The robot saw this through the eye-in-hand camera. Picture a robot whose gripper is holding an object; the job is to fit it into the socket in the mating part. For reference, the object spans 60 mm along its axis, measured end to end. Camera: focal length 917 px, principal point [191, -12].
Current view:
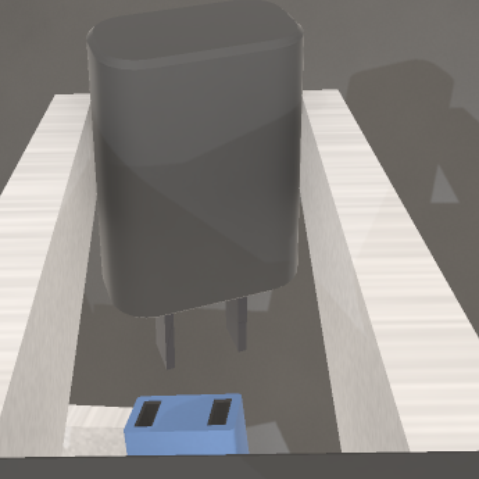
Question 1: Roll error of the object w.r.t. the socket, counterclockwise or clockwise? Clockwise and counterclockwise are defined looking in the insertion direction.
Counterclockwise
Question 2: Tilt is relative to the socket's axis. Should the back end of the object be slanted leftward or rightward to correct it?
It should be slanted leftward.
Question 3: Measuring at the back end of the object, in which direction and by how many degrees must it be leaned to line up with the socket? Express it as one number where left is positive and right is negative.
+5°
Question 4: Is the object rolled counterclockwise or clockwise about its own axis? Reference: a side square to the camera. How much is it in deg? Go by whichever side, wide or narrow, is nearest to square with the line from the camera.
17 degrees counterclockwise
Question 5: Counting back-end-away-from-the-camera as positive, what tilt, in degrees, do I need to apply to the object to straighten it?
17 degrees
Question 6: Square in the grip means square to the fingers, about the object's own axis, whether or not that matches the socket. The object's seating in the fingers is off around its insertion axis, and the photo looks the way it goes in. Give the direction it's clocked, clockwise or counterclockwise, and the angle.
counterclockwise, 18°
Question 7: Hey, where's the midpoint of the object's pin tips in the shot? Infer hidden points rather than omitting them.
[201, 348]
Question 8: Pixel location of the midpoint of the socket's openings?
[183, 412]
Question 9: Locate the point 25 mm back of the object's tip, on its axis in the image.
[199, 226]
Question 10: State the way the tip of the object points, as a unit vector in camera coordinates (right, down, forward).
[0.02, 0.93, 0.37]
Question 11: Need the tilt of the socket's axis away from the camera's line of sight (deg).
61
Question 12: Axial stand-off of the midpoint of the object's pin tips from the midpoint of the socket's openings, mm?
11 mm
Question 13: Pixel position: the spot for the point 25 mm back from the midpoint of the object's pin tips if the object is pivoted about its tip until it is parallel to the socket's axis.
[182, 207]
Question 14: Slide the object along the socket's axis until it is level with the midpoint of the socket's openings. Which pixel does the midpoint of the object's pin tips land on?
[209, 409]
